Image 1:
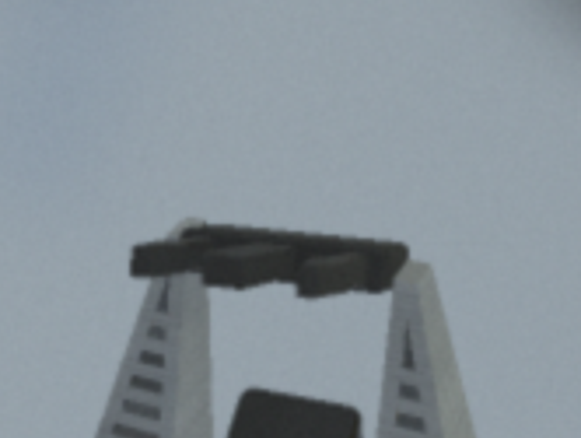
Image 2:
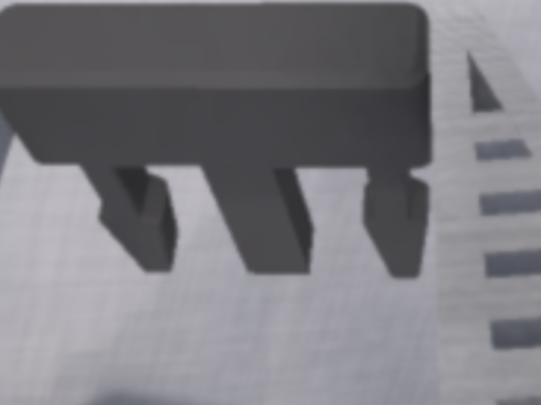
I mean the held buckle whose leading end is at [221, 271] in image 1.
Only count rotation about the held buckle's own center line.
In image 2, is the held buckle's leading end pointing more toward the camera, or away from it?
away

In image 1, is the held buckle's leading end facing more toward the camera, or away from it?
toward

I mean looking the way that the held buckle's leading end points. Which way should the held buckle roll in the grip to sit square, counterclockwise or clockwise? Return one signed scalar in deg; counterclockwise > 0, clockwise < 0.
5

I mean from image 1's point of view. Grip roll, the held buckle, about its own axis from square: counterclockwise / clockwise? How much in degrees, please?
5° counterclockwise

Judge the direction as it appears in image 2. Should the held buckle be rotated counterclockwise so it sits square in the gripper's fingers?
yes
